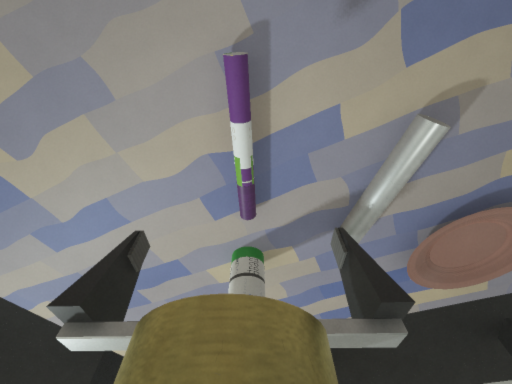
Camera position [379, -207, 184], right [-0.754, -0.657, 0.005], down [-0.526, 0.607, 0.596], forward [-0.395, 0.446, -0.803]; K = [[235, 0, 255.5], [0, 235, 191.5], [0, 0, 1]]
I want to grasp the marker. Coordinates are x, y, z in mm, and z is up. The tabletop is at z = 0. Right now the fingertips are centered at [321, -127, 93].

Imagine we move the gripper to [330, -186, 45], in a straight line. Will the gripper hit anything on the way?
No

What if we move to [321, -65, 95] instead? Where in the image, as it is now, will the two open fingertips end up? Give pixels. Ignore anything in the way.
[105, 287] and [258, 285]

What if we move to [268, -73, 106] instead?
[176, 324] and [322, 322]
